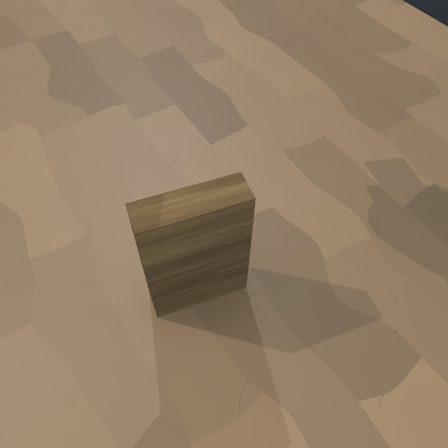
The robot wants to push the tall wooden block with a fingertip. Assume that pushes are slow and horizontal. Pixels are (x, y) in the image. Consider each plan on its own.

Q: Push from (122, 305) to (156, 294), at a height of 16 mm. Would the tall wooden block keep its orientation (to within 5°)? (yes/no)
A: yes

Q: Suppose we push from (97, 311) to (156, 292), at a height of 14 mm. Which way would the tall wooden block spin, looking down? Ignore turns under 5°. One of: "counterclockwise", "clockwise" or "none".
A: none

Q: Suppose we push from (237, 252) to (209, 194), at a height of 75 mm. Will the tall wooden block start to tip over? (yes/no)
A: yes

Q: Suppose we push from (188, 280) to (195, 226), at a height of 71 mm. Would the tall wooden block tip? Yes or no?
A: Yes

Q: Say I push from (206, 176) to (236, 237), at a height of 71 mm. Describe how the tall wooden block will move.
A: It starts to tip over.

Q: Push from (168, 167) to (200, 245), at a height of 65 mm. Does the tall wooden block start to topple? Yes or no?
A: Yes
